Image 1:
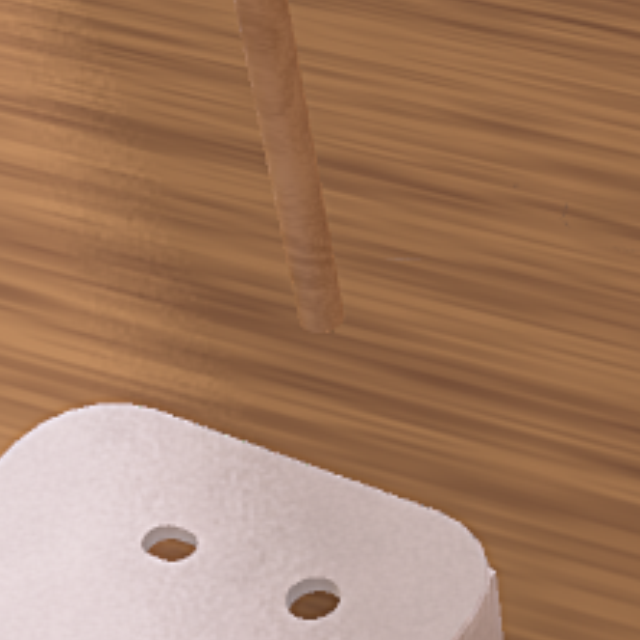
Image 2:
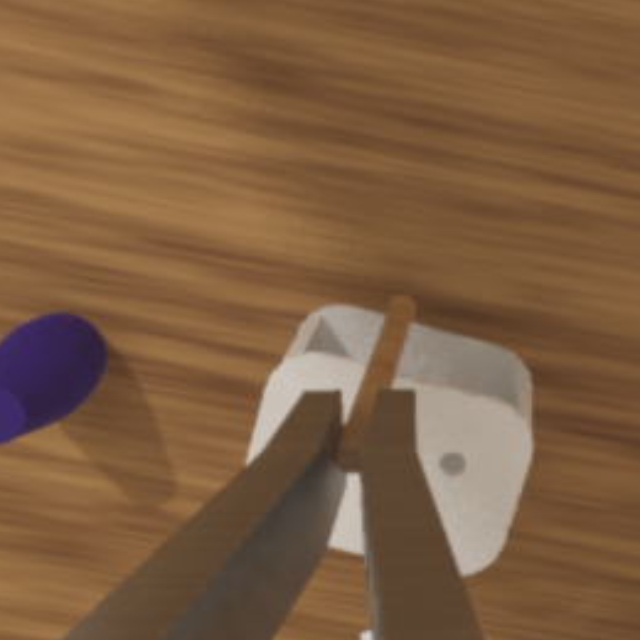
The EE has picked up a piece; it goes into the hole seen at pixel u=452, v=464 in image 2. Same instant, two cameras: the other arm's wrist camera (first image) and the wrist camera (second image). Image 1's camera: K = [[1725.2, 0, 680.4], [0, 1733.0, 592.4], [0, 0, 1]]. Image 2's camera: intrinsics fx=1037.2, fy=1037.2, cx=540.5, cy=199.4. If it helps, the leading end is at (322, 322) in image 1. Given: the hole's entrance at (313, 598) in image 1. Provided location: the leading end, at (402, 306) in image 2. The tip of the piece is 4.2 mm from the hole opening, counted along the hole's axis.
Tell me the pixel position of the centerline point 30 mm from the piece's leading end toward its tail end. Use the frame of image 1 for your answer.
(279, 95)
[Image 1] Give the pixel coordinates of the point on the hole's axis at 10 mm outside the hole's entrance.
(297, 531)
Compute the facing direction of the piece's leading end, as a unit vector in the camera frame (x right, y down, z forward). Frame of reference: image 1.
[-0.01, 0.66, 0.75]
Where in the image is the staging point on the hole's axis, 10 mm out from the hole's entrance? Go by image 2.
(449, 487)
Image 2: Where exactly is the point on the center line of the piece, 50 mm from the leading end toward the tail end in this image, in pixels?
(368, 409)
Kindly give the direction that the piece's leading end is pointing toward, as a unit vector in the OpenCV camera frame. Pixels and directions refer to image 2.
[-0.02, -0.22, 0.97]
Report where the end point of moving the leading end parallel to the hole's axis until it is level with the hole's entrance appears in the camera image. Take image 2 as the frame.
(404, 299)
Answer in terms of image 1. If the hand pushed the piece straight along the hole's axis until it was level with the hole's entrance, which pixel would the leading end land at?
(328, 350)
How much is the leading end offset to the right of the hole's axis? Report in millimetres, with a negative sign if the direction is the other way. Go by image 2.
-17.1
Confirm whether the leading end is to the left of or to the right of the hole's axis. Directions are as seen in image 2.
Left
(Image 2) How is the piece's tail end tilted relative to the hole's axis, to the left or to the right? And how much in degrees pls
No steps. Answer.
0 degrees
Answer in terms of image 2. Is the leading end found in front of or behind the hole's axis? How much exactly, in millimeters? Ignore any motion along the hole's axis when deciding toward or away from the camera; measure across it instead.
In front, 34.5 mm
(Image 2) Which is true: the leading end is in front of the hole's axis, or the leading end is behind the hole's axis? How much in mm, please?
In front, 34.5 mm
